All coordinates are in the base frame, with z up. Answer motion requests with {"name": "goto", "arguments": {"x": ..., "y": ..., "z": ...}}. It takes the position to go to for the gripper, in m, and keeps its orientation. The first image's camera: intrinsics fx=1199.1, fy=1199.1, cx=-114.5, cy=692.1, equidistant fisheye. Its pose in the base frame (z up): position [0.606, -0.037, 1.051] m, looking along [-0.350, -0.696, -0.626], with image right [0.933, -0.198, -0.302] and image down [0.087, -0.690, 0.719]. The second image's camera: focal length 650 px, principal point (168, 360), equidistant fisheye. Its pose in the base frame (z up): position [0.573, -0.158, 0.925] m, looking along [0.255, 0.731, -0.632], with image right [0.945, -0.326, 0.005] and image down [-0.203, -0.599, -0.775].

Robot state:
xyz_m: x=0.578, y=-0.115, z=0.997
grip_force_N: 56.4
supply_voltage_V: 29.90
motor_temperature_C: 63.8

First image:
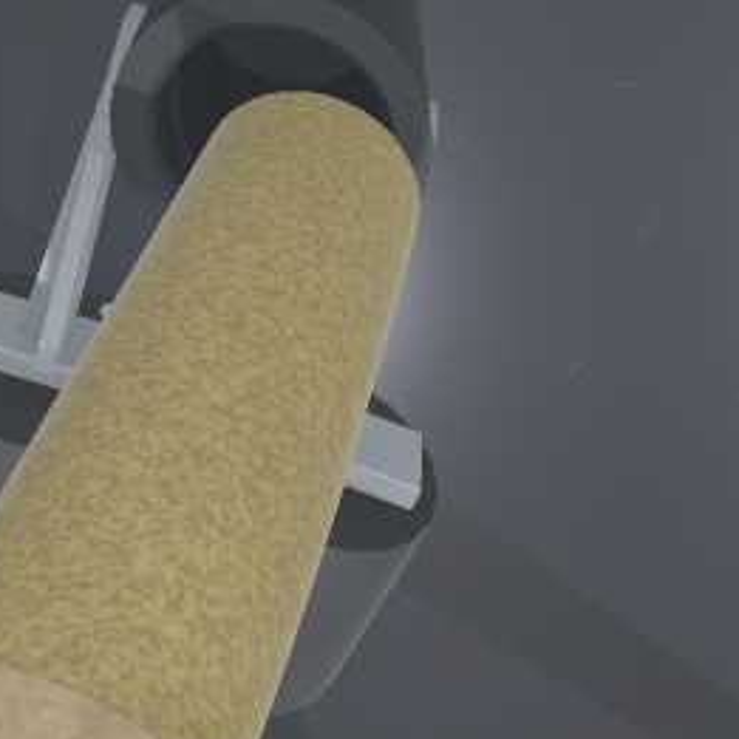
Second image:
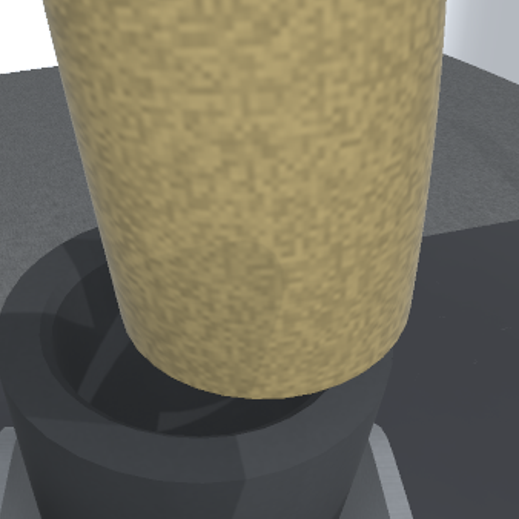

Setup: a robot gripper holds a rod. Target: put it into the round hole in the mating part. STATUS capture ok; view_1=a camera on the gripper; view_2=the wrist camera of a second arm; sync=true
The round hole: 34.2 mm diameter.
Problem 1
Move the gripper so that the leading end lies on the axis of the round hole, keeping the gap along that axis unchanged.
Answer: {"name": "goto", "arguments": {"x": 0.572, "y": -0.110, "z": 0.997}}
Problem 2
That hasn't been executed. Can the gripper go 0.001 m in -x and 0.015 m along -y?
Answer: {"name": "goto", "arguments": {"x": 0.577, "y": -0.130, "z": 0.997}}
